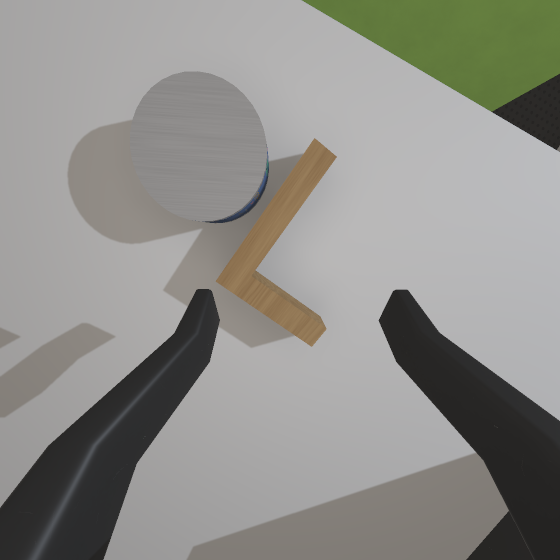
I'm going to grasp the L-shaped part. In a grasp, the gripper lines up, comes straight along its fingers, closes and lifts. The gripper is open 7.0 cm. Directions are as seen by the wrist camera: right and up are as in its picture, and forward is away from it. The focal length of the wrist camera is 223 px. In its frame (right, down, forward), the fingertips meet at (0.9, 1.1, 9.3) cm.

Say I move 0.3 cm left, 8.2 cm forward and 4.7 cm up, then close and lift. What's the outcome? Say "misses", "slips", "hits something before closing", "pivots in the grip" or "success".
hits something before closing
